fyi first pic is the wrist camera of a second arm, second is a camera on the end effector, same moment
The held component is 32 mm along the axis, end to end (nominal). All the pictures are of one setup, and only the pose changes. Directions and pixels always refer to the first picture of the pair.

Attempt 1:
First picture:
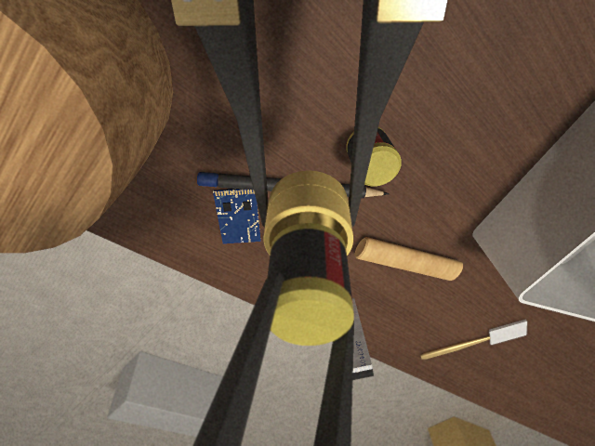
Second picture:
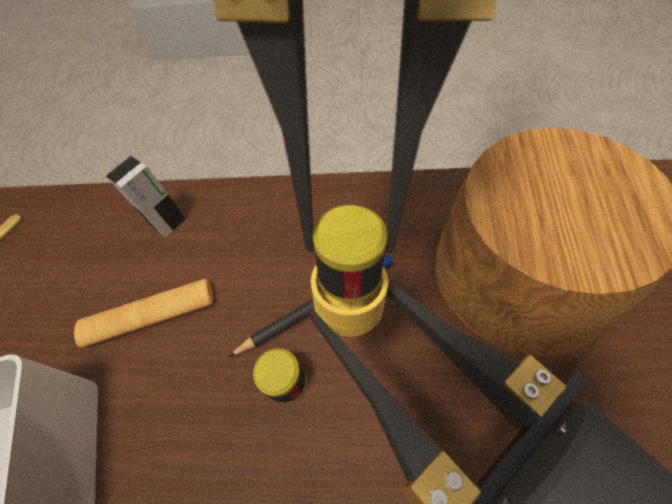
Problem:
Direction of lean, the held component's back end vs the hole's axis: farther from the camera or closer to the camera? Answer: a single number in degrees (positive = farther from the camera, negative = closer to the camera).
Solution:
0.0

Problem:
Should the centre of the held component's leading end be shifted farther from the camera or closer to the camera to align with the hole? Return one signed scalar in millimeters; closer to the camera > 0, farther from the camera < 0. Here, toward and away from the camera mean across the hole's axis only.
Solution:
0

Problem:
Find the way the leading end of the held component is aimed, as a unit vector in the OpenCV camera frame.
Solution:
[0.02, -0.63, 0.77]

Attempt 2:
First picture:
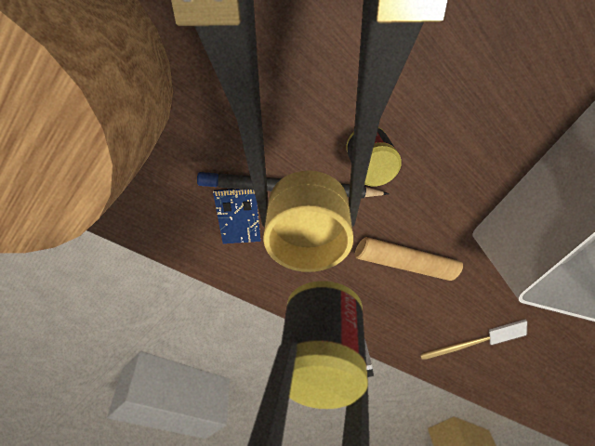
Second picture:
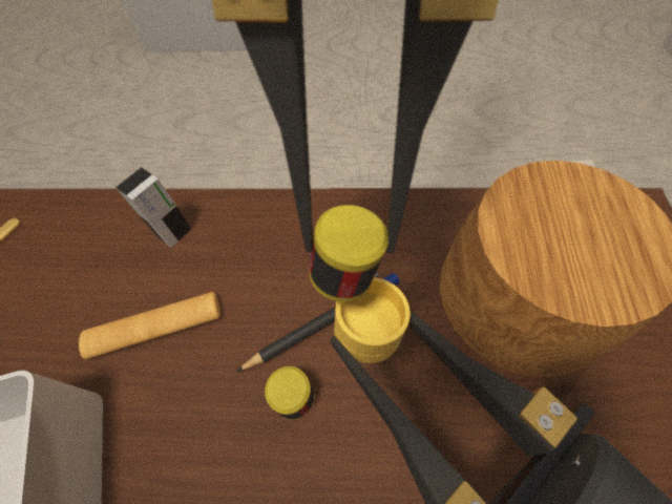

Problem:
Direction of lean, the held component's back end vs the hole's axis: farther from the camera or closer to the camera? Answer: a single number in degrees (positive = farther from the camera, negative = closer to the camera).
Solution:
-4.3

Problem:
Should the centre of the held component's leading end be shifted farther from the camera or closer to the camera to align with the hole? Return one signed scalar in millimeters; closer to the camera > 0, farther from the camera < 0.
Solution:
17

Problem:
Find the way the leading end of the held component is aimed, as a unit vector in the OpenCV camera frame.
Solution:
[0.09, -0.57, 0.82]

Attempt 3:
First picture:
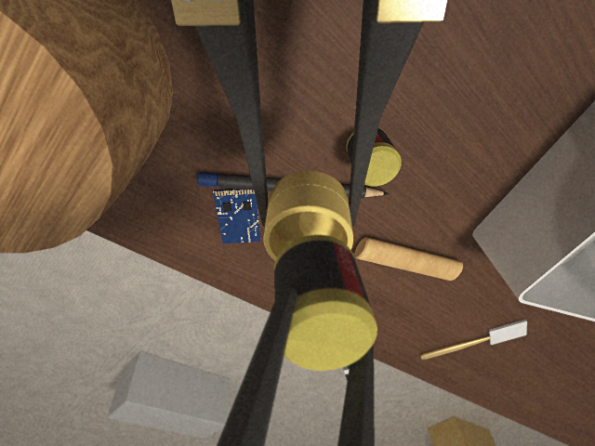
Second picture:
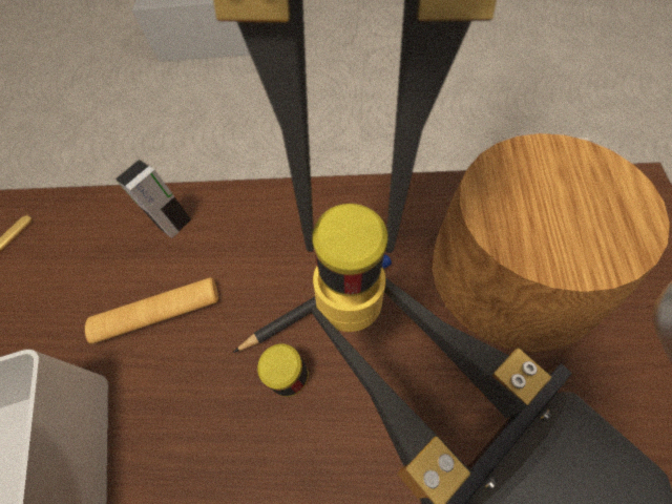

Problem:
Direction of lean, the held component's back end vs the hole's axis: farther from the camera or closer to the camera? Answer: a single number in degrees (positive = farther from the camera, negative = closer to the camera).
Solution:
-6.2

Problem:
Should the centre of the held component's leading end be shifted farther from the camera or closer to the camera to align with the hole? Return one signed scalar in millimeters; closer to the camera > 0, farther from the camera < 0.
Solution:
-2

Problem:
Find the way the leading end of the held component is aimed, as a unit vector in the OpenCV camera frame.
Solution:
[-0.08, -0.54, 0.84]

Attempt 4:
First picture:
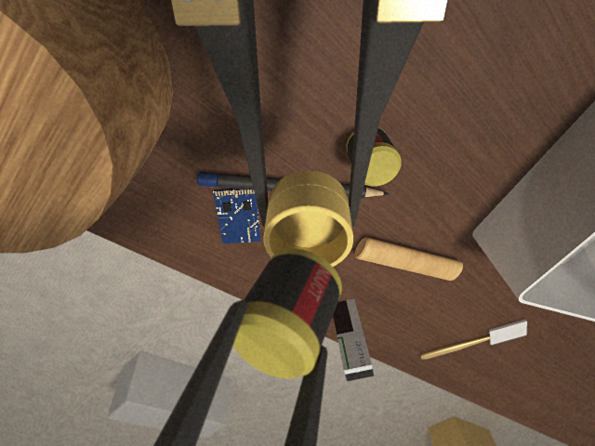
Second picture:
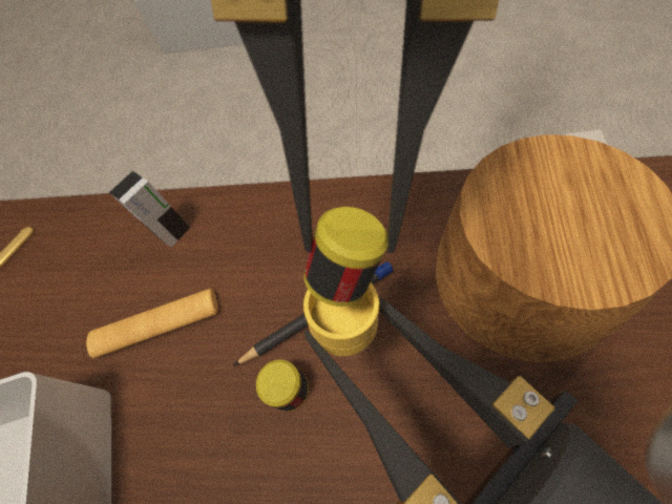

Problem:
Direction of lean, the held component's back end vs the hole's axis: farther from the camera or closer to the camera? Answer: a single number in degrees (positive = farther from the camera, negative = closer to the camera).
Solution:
-2.8

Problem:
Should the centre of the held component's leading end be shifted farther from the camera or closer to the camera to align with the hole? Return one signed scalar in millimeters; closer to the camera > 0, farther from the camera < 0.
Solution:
4

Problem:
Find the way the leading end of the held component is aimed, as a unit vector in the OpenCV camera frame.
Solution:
[0.36, -0.56, 0.75]

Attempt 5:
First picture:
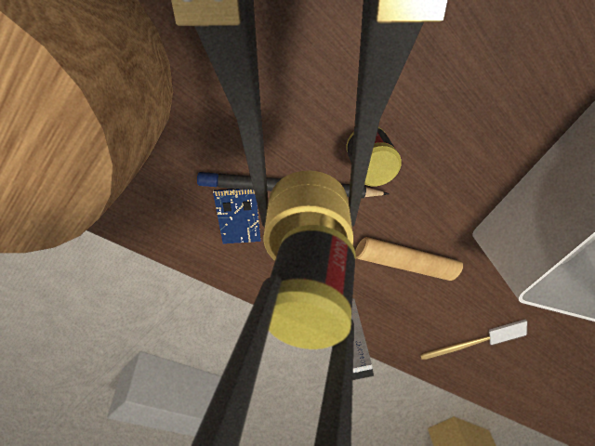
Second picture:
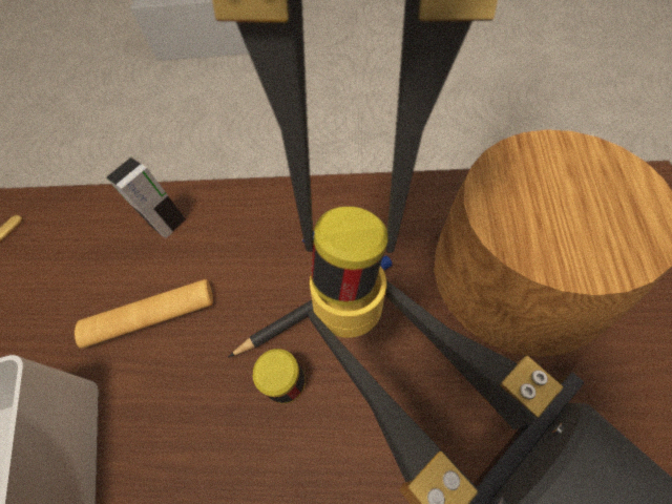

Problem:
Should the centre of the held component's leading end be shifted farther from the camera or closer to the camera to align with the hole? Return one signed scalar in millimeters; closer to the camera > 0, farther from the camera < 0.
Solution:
0

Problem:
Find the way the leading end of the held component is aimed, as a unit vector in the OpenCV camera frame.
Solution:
[0.17, -0.63, 0.76]

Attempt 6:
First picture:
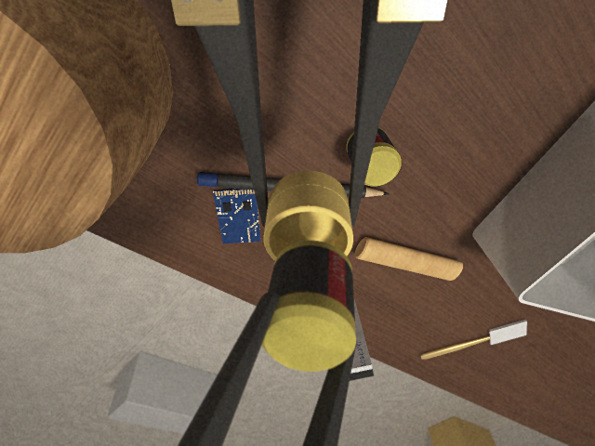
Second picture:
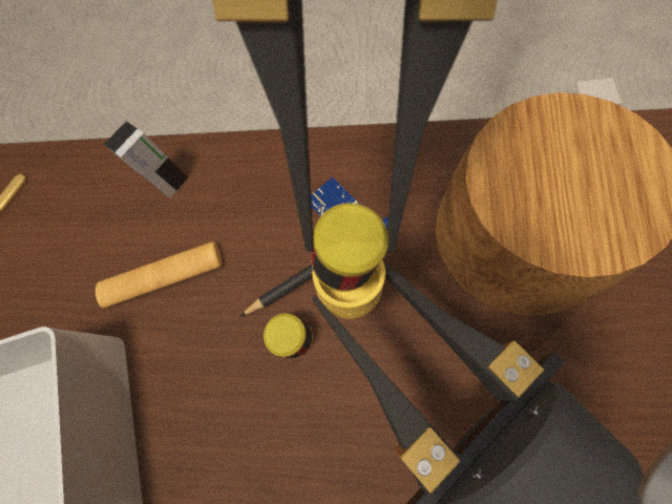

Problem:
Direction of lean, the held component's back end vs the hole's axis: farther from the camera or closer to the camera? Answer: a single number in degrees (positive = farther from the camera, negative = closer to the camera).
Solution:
-7.0

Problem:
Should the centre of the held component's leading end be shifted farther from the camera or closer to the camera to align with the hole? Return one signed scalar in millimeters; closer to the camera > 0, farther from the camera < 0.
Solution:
2

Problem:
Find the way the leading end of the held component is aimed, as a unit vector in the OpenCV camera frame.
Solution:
[0.09, -0.53, 0.84]
